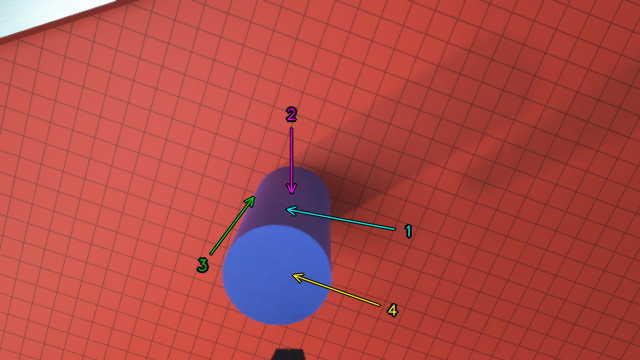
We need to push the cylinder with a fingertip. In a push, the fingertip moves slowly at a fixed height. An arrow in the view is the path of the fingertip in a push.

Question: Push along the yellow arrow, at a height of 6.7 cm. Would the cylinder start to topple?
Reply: Yes.
